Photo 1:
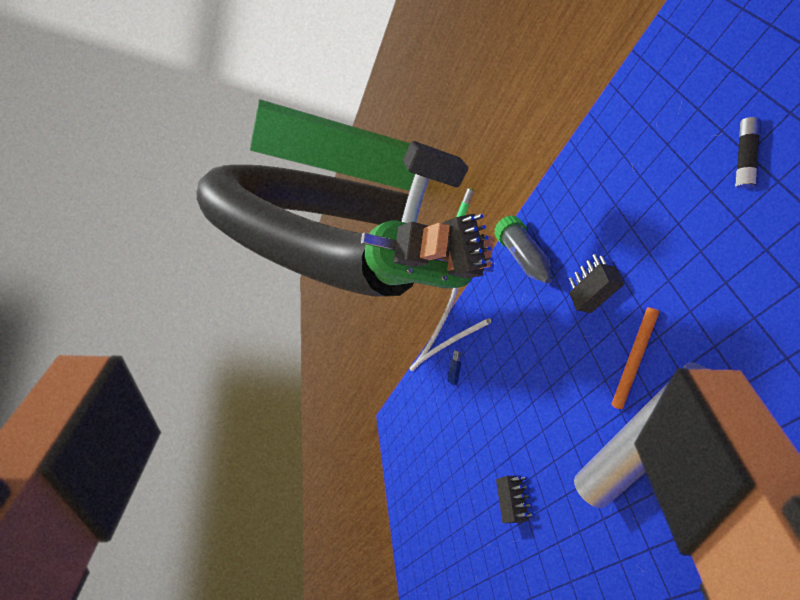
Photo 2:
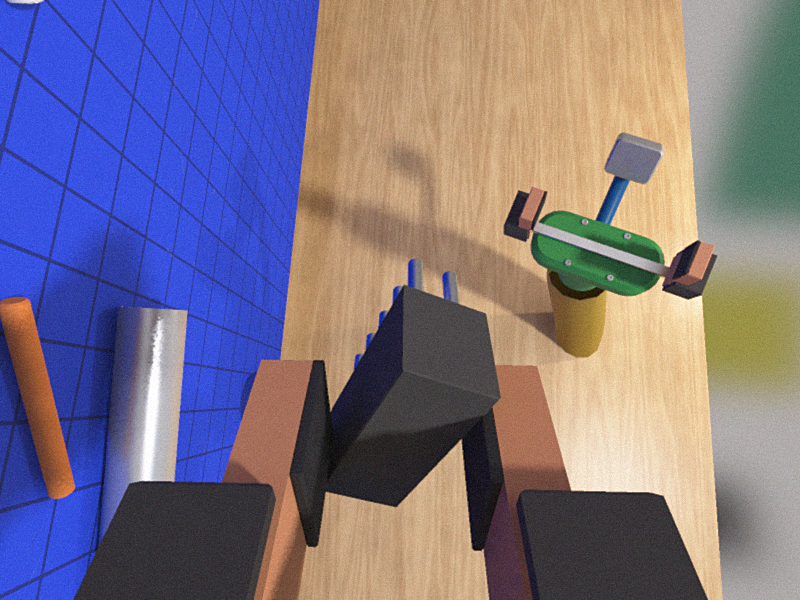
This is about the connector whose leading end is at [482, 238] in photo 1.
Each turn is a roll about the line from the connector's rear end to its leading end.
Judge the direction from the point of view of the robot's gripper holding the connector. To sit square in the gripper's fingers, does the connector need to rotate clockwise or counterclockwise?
Counterclockwise
